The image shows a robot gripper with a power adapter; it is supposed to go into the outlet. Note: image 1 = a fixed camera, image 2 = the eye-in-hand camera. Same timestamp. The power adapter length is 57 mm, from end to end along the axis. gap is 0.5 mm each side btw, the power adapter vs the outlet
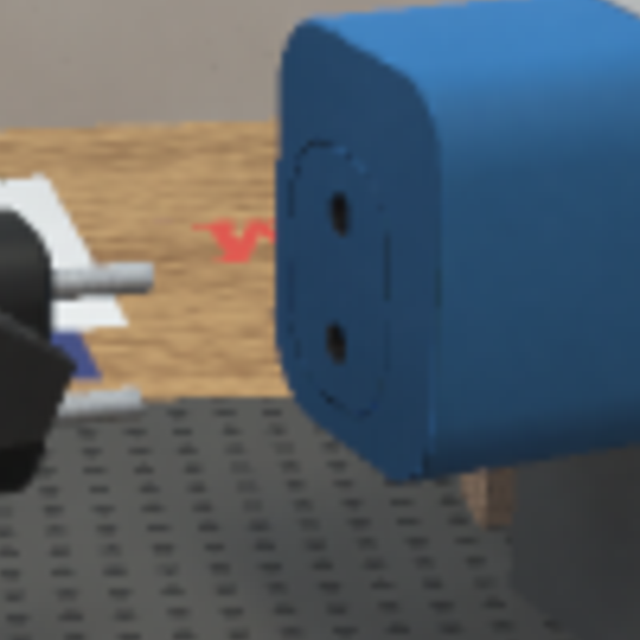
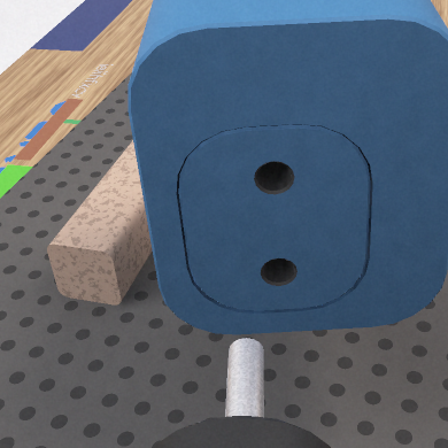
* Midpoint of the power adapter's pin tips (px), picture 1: [144, 340]
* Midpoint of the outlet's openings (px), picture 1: [337, 279]
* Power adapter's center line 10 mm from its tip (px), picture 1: [78, 346]
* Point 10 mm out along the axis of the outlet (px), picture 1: [274, 288]
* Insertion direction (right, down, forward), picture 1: [0.87, -0.20, 0.45]
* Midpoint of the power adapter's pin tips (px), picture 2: [244, 400]
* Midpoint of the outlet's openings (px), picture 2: [276, 227]
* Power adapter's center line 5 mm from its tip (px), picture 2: [244, 431]
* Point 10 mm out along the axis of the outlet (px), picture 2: [279, 269]
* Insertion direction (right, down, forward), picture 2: [-0.04, -0.55, 0.84]
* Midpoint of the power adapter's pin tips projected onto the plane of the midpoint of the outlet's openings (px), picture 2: [244, 263]
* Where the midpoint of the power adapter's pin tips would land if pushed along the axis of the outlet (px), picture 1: [318, 315]
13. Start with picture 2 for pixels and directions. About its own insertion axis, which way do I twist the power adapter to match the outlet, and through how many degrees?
Counterclockwise, through 4.6 degrees.
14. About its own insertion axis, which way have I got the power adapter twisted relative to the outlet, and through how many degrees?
Clockwise, through 4.6 degrees.
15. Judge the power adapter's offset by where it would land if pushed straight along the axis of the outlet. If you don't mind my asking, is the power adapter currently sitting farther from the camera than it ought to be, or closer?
farther
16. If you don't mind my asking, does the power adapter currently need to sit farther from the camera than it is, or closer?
closer
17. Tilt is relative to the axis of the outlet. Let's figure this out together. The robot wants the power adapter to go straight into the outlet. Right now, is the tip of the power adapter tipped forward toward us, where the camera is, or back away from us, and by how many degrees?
Back away from us, 2.6 degrees.
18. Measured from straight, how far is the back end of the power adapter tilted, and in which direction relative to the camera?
2.6°, toward the camera
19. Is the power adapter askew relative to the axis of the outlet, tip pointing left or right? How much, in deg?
Right, 1.3°
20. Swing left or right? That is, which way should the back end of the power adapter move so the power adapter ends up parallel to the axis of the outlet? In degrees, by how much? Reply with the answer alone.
Right, 1.3°
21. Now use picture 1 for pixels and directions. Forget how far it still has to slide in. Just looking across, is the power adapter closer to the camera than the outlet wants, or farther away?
farther away
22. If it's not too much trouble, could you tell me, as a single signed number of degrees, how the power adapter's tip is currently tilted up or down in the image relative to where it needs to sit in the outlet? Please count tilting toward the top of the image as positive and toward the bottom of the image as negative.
-2.9°
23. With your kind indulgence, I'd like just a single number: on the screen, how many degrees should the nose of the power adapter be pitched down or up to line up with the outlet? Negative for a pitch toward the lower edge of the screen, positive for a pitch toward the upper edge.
+2.9°
